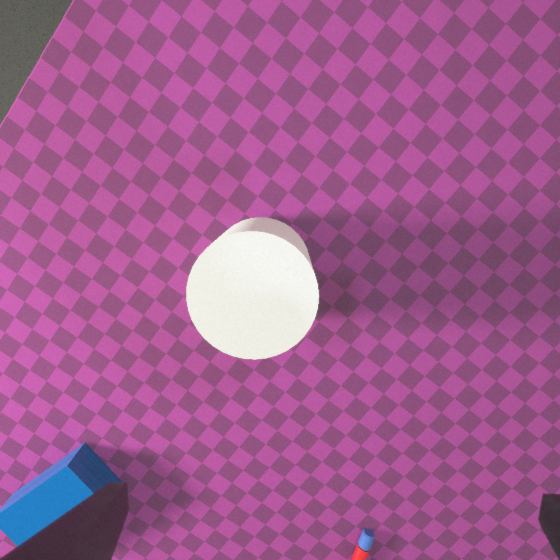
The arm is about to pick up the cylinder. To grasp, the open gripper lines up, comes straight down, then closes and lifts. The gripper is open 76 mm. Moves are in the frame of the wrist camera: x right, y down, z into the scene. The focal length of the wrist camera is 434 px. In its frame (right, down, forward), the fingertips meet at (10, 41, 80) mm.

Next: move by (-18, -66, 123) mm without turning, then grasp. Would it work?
No.

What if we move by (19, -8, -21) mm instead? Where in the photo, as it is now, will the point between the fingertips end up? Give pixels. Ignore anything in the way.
(492, 518)

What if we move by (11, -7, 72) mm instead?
(340, 377)

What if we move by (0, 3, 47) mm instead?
(313, 429)

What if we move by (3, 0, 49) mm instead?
(324, 416)
